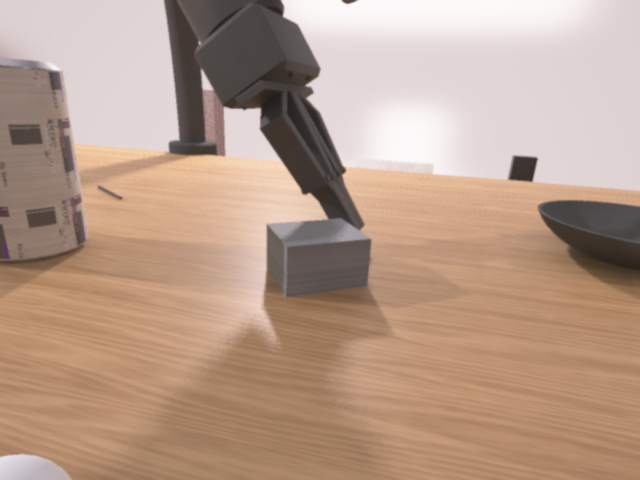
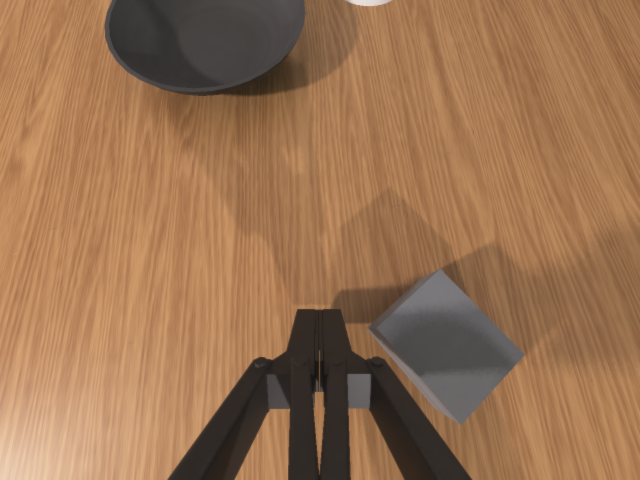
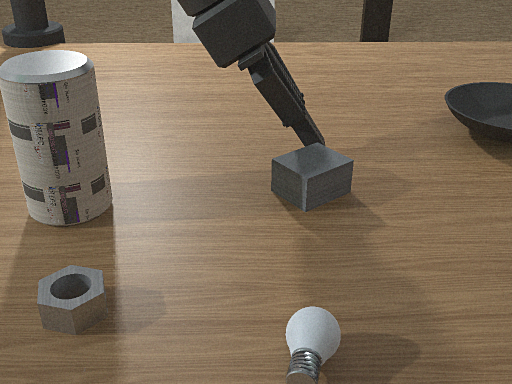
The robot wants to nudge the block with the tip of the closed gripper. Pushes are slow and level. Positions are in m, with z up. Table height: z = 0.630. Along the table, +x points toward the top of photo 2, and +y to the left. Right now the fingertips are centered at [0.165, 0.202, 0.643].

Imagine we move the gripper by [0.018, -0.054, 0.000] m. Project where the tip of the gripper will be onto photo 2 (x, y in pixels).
[416, 288]

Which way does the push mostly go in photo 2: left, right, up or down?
right

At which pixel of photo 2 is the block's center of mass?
[436, 340]

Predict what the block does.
It slides, and turns clockwise by about 45° (seen from above).
